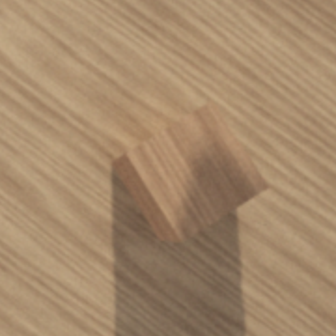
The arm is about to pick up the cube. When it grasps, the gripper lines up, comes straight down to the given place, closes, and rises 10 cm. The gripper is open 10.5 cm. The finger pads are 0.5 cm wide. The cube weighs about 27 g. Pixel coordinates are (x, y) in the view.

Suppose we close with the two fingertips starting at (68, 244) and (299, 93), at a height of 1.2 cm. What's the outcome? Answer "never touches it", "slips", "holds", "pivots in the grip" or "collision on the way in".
holds
